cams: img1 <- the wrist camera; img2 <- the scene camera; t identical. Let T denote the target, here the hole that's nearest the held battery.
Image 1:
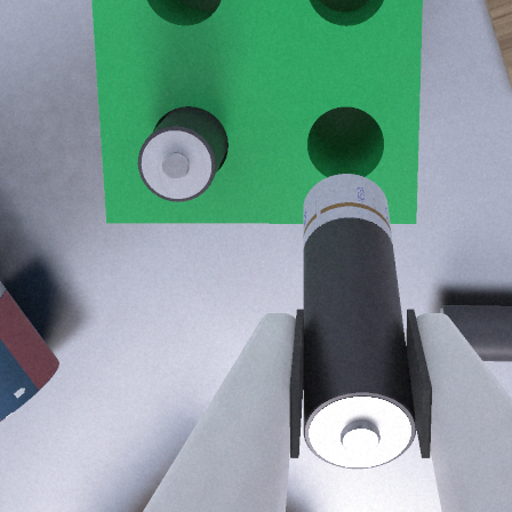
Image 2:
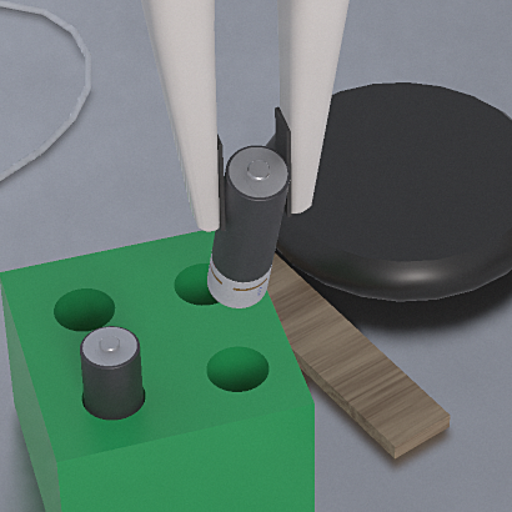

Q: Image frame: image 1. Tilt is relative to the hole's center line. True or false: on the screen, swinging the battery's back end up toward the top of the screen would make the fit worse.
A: False
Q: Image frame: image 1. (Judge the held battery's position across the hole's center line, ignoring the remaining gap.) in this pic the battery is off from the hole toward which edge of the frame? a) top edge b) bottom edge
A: b
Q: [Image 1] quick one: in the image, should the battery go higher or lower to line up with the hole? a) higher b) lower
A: a
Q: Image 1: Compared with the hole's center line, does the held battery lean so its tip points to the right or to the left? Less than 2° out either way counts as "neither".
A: neither
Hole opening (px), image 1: (345,144)
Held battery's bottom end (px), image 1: (345,208)
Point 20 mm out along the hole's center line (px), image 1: (347,168)
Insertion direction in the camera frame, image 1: [0.00, -0.28, 0.96]
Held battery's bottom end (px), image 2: (237,282)
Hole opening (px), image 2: (237,369)
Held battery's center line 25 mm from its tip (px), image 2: (247,229)
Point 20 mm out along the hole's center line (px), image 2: (236,311)
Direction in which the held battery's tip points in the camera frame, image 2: [-0.13, 0.53, 0.84]
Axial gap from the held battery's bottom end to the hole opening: 33 mm
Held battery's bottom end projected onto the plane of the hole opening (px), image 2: (239,379)
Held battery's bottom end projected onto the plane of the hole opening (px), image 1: (343,162)
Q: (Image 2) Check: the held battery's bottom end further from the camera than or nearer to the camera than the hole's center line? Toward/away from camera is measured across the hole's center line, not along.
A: Nearer
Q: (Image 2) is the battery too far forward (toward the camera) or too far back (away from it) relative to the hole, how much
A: too far forward, 4 mm
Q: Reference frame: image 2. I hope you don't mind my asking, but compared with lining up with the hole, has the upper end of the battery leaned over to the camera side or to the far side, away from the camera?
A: Camera side
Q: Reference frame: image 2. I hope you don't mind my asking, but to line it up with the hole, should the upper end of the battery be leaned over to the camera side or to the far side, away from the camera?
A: Far side
